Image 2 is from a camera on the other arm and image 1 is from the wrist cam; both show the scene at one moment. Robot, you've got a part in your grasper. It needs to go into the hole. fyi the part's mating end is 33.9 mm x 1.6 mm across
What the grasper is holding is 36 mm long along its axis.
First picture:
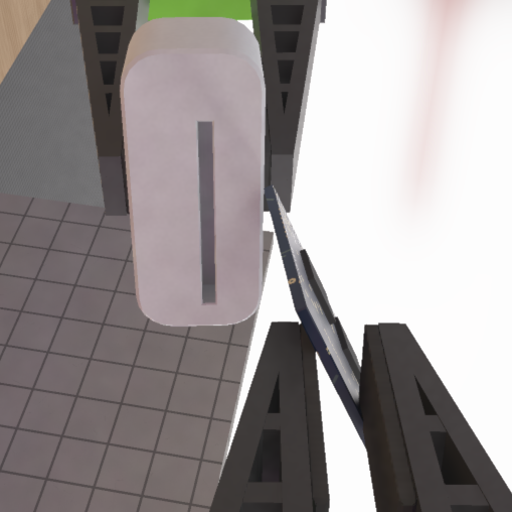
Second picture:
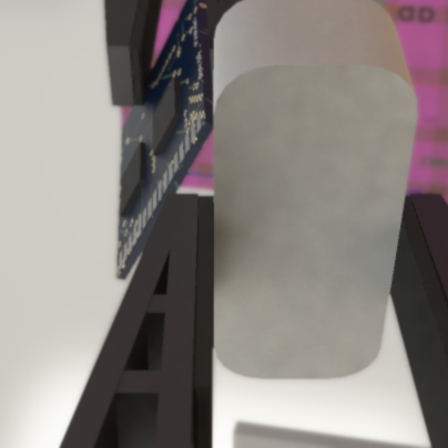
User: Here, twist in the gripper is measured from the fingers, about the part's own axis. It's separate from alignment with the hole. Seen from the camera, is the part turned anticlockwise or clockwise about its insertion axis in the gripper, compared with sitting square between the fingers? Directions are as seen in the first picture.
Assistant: Anticlockwise
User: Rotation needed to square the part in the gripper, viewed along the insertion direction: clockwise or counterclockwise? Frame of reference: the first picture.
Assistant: Clockwise
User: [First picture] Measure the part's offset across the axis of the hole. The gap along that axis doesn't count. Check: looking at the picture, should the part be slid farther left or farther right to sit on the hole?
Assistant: Farther left
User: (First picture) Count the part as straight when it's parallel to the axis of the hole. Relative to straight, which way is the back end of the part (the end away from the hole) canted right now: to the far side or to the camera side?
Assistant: Camera side
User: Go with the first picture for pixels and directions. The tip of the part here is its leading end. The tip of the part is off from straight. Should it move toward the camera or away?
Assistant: toward
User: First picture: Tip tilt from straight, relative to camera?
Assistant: 3° away from the camera.
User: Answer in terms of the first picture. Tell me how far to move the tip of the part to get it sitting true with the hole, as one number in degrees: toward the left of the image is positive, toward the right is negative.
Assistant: -3°
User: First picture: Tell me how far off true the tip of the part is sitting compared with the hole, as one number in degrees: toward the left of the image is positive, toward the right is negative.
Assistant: 3°
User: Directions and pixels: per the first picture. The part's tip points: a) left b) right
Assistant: a
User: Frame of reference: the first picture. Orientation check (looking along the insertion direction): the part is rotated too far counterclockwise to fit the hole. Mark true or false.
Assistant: True
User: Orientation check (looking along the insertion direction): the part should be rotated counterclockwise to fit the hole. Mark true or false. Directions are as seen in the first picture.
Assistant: False
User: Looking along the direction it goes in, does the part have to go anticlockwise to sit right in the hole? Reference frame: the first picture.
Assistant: No
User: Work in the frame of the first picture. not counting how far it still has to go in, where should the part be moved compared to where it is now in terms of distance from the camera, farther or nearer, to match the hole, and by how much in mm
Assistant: nearer, 9.5 mm
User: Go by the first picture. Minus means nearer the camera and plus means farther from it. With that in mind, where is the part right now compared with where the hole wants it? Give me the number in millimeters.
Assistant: +9.5 mm
